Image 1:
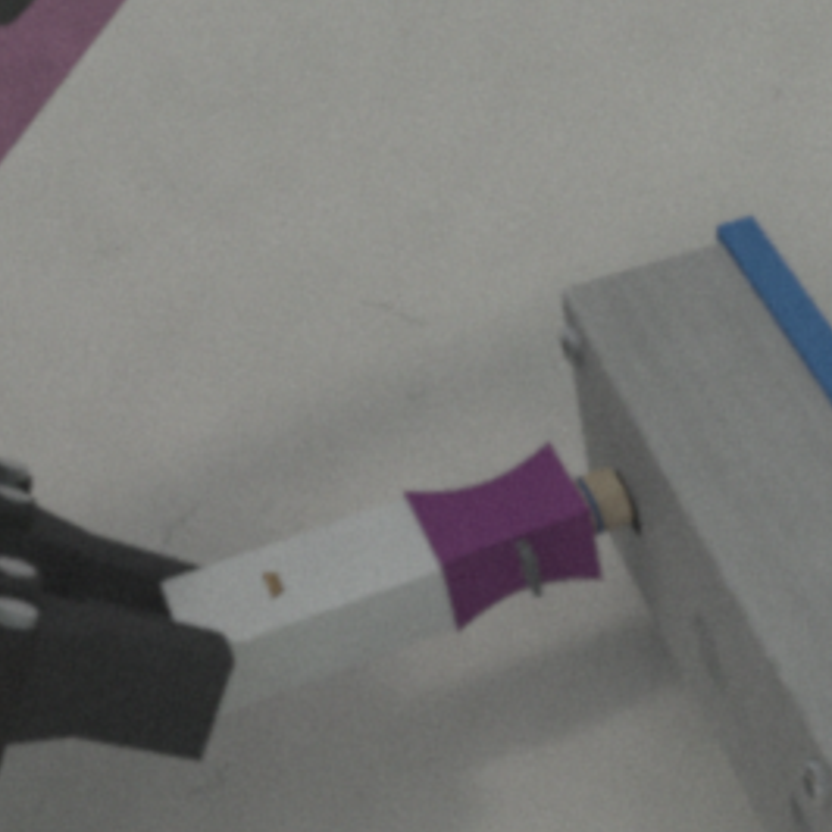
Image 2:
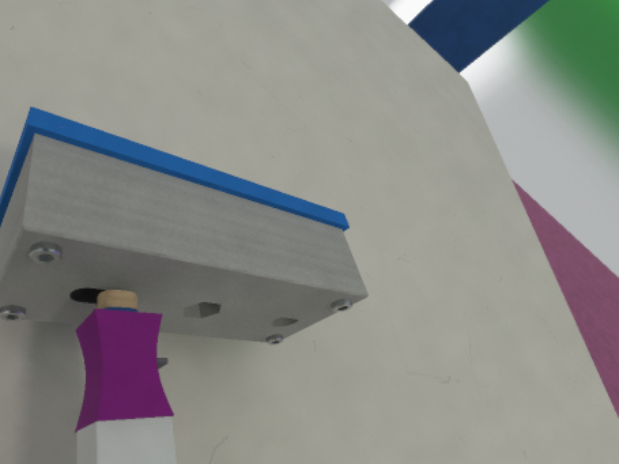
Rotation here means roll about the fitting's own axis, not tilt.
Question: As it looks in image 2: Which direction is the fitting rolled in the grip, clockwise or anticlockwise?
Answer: clockwise

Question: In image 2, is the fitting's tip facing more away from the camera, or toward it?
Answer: away

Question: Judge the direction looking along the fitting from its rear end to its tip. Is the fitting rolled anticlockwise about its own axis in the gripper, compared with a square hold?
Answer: no

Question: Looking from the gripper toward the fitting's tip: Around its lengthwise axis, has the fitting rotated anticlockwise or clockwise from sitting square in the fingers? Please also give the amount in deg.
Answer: clockwise, 23.8°
